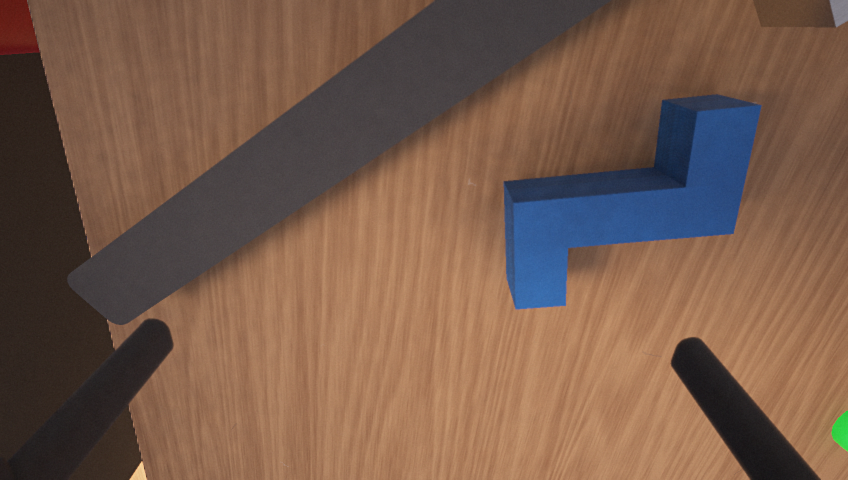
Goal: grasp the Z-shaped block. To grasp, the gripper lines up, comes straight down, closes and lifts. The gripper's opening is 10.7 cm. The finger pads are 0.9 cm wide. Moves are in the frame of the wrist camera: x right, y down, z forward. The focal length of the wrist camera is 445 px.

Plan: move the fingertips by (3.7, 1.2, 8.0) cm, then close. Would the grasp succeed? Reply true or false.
false

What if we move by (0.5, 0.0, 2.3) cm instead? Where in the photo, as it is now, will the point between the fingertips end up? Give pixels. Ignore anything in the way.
(440, 321)

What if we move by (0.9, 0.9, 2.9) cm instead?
(455, 348)

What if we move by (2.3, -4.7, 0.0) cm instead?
(529, 122)

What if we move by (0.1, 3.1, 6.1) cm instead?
(426, 388)

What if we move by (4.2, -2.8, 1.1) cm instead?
(594, 216)
